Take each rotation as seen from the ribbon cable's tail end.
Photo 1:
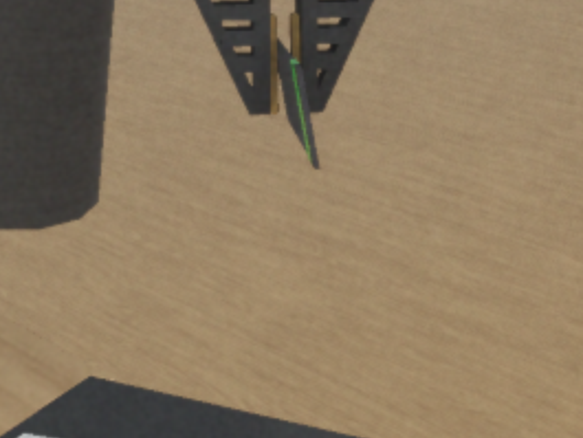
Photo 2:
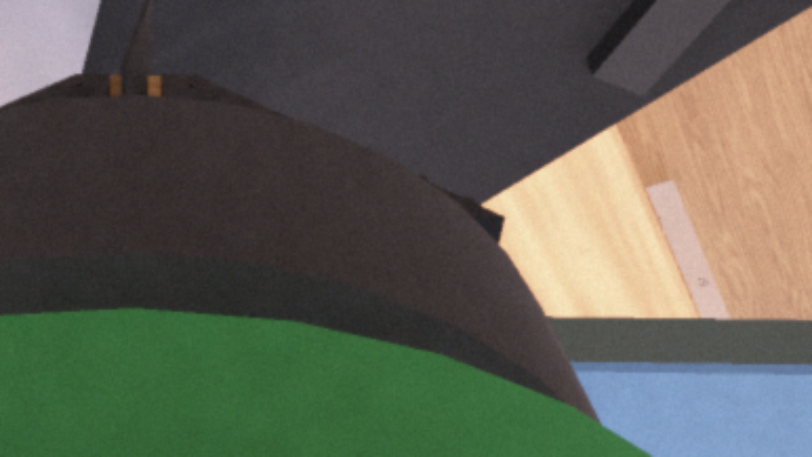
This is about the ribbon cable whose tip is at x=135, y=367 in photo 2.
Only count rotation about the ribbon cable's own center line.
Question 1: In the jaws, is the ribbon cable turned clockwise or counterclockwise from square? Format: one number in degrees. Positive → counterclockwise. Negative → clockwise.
-9
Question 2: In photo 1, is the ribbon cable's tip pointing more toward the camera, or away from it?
toward
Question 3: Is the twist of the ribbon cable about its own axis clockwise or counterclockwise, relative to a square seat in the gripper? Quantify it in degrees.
9 degrees clockwise
